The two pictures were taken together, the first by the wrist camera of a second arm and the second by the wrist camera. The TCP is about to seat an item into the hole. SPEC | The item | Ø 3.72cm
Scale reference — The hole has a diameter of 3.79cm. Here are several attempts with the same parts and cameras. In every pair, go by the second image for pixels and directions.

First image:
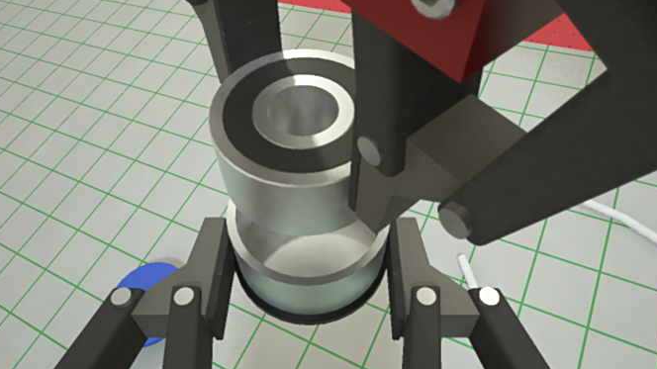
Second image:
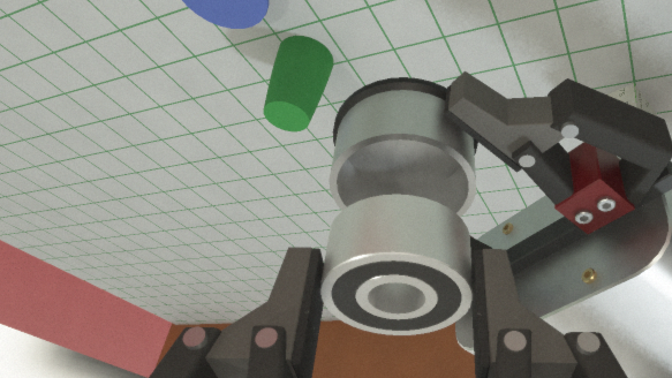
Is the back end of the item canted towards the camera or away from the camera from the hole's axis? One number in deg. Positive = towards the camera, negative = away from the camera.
0
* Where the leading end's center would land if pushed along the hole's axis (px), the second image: (402, 189)
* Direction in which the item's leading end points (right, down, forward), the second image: [0.02, -0.74, 0.67]
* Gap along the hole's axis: 19.0 mm

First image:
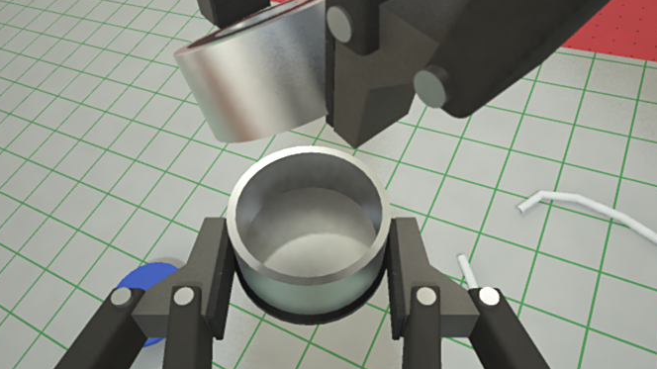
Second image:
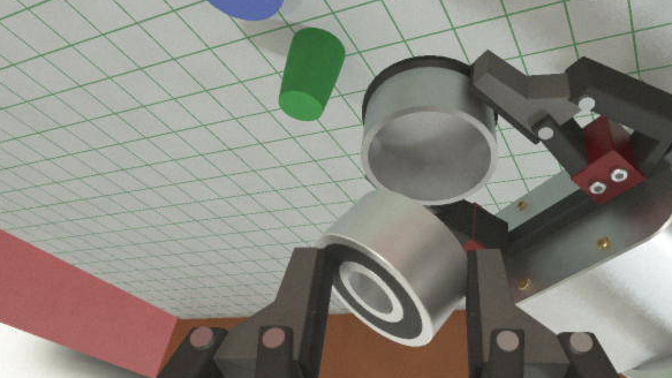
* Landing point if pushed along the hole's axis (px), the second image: (415, 155)
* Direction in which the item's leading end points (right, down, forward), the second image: [0.58, -0.60, 0.55]
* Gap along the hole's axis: 34.9 mm

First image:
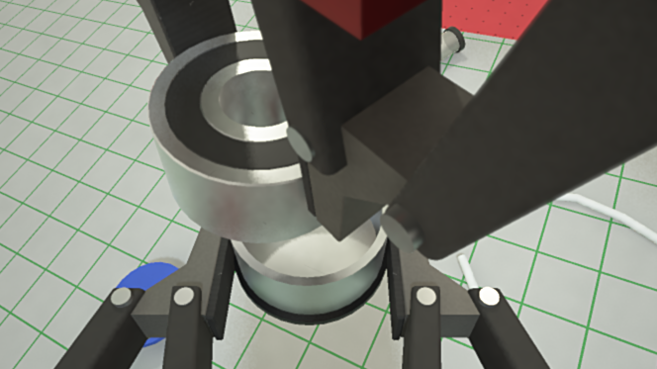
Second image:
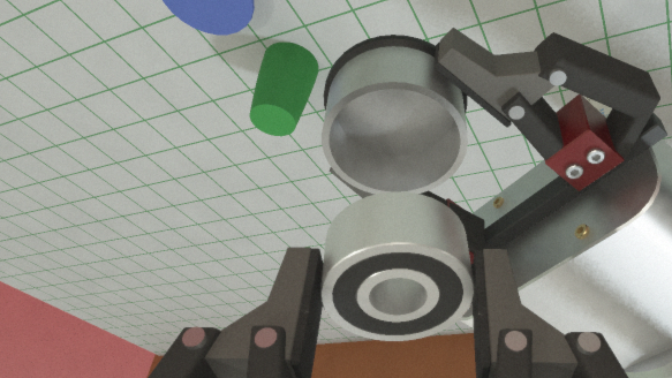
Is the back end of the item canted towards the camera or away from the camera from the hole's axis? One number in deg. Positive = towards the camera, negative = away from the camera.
3
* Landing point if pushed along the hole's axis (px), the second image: (397, 172)
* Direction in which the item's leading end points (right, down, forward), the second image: [-0.06, -0.66, 0.75]
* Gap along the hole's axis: 29.0 mm

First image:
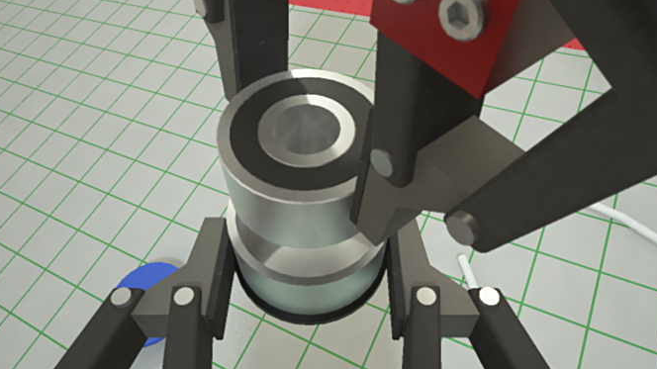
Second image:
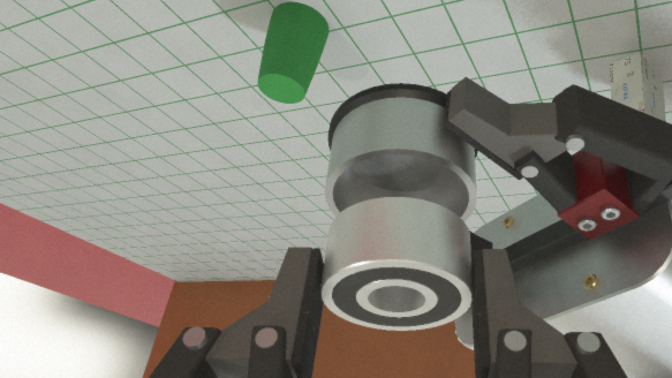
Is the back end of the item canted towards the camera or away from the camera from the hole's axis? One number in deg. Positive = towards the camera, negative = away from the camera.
0
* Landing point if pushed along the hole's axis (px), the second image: (401, 199)
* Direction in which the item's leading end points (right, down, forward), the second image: [0.02, -0.80, 0.60]
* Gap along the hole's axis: 13.3 mm
